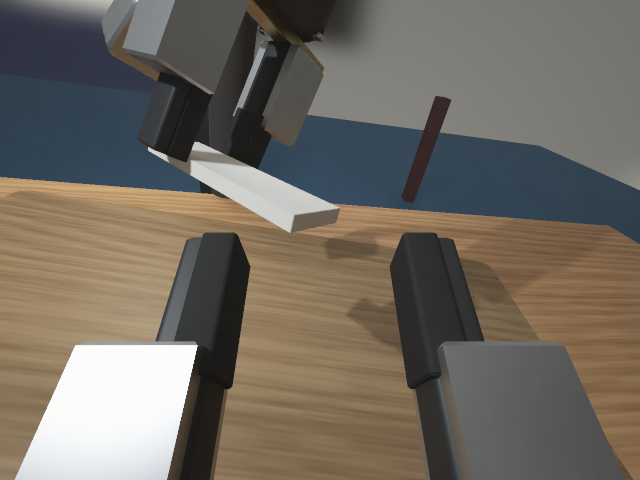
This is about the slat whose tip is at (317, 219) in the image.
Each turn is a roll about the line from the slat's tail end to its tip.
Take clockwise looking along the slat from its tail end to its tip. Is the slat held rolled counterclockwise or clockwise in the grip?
Clockwise
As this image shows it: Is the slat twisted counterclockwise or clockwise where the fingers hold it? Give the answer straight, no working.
Counterclockwise
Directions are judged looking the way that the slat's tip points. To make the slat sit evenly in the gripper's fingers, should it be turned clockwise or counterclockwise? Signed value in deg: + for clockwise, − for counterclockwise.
-17
